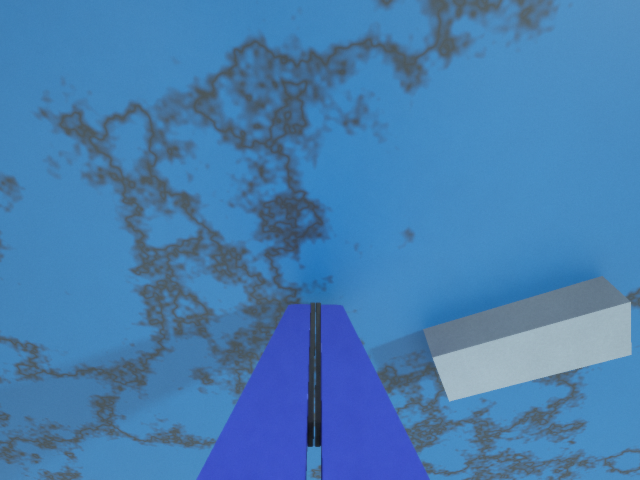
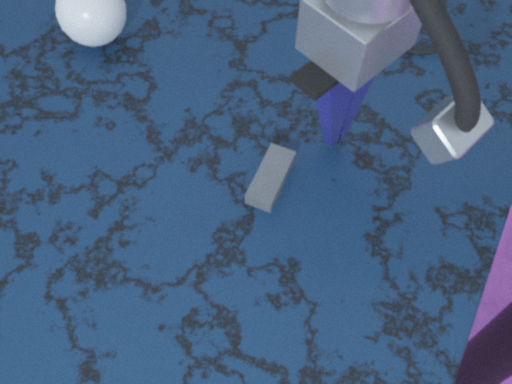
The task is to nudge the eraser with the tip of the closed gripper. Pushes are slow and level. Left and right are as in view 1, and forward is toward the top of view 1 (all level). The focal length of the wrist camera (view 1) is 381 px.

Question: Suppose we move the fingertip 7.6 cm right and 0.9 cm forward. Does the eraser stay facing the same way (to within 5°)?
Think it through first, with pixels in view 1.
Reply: The push goes from (315, 314) to (604, 288).
In view 1, it goes mostly right.
The center of mass is at (522, 341).
The push's line passes above the center of mass.
Pushing right, above the center of mass, turns it clockwise.
Answer: No
